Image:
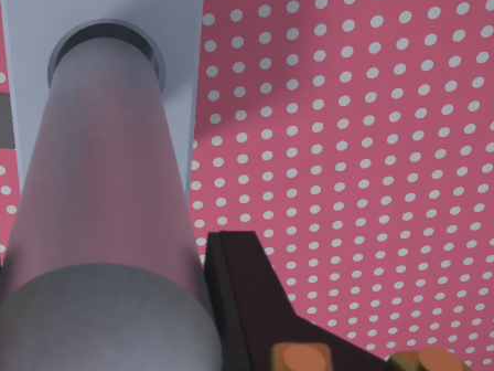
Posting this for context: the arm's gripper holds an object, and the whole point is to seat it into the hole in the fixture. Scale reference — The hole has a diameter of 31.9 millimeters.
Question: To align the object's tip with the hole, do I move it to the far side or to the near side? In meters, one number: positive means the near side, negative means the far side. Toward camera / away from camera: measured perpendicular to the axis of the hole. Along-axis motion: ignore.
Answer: +0.0018

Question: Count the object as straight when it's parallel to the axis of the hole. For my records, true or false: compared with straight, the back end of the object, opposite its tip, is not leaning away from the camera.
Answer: True

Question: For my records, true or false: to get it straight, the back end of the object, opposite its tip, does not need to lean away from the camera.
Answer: False
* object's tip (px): (104, 91)
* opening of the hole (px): (106, 77)
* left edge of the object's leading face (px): (51, 91)
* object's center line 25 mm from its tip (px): (104, 120)
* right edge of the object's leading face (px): (158, 92)
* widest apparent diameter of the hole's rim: 105 px
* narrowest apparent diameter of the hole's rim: 99 px
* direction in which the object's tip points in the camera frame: [0.00, -0.46, 0.89]
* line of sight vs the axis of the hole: 23°

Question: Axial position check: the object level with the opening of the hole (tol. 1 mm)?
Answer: no
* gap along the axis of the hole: 0.0065 m
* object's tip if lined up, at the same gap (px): (106, 85)
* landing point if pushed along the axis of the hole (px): (104, 82)
